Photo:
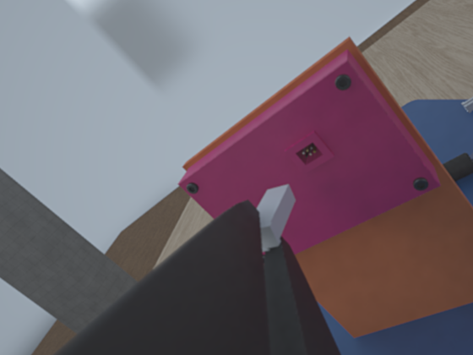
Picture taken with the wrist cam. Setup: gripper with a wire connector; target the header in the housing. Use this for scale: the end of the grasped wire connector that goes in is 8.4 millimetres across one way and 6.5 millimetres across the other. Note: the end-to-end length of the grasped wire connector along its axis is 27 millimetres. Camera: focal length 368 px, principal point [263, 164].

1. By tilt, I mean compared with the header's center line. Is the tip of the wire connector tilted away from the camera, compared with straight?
Yes

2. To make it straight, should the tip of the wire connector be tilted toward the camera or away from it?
The tip should be tilted 6° toward the camera.

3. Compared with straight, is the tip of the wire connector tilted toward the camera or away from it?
The tip is tilted 6° away from the camera.

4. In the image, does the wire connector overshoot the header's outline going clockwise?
Yes.

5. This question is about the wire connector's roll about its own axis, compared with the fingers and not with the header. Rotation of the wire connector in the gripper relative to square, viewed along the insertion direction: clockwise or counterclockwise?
Clockwise

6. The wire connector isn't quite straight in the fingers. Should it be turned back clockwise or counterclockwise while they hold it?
It should be turned back counterclockwise, 19 degrees.

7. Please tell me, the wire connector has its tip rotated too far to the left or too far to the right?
Too far to the right.

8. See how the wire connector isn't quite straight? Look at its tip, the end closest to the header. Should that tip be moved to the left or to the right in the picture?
Left

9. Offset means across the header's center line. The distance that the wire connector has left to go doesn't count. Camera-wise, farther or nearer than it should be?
Farther

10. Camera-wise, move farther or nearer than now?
Nearer

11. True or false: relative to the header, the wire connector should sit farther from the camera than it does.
False

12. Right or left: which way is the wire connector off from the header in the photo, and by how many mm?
Left, 6.5 mm

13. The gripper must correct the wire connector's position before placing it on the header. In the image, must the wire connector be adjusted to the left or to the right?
To the right
